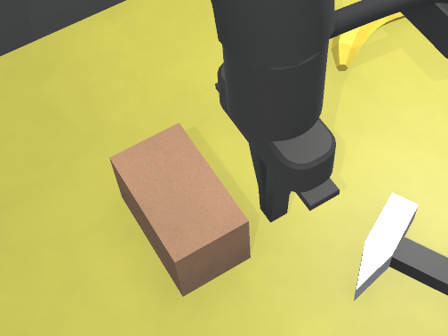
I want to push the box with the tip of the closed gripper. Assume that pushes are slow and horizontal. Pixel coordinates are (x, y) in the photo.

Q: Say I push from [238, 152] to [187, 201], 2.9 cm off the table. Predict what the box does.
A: It slides along with almost no turn.
